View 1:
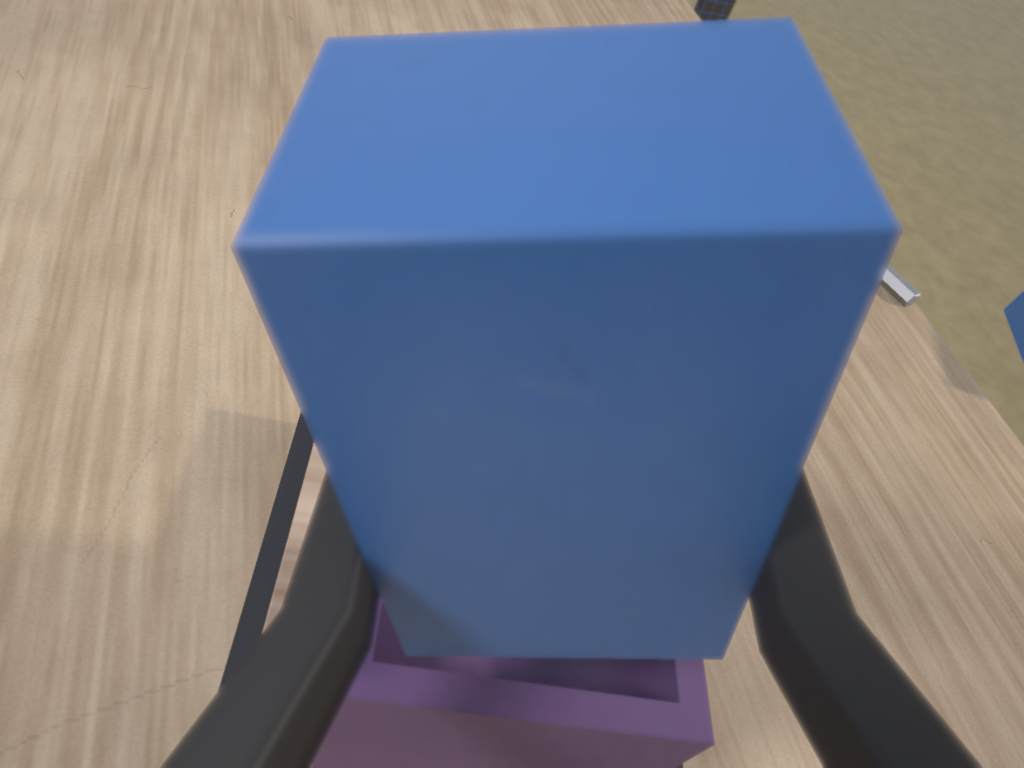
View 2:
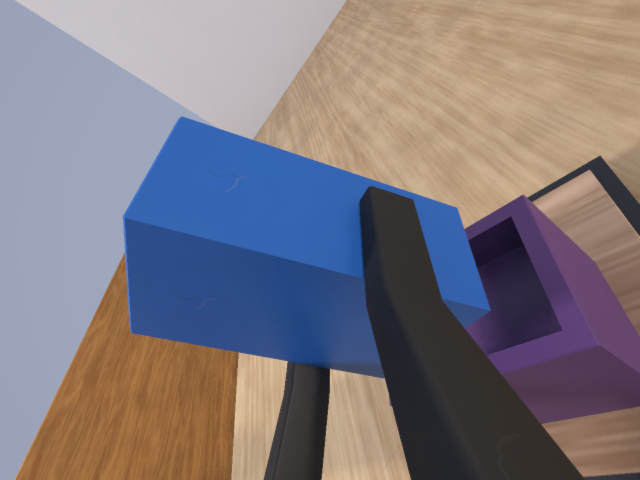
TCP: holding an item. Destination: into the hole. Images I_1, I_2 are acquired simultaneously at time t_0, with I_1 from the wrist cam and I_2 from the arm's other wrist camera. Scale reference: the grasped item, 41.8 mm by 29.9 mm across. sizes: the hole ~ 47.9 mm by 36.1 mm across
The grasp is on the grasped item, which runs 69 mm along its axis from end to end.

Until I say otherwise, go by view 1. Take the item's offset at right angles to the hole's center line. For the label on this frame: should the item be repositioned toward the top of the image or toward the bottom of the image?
Top
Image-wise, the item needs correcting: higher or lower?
Higher
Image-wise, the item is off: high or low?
Low
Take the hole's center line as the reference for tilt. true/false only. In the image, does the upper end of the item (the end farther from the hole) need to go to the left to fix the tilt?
false
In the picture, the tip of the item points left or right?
right
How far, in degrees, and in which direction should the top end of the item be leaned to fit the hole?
18° to the right
